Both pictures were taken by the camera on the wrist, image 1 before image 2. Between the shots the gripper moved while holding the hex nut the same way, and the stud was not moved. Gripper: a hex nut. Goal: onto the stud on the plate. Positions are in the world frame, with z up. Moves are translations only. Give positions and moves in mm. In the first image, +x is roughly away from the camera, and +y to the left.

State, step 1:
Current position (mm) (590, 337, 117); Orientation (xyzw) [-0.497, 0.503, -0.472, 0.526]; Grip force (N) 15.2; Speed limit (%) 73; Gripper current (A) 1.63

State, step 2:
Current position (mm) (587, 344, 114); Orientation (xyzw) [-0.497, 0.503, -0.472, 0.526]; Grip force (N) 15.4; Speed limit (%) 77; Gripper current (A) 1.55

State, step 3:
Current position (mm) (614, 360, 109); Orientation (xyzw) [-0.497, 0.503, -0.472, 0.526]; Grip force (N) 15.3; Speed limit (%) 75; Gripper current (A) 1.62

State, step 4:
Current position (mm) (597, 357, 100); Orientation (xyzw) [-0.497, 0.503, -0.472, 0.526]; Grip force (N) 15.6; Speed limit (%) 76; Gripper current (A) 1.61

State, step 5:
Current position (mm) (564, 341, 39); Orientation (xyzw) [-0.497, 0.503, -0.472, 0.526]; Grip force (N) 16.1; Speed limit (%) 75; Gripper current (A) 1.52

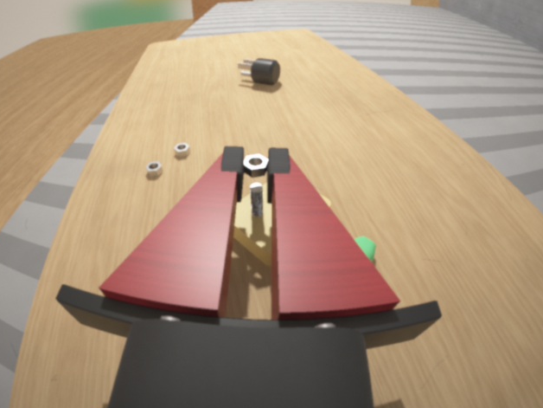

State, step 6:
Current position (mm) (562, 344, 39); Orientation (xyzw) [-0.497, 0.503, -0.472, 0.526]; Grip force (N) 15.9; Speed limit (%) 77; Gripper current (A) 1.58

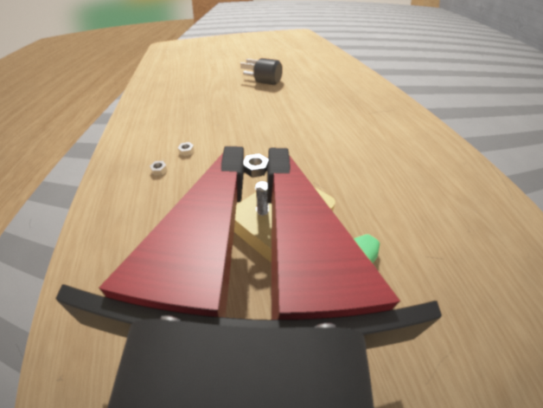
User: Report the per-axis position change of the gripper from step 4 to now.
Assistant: (-35, -13, -61)

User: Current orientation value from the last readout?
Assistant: [-0.497, 0.503, -0.472, 0.526]
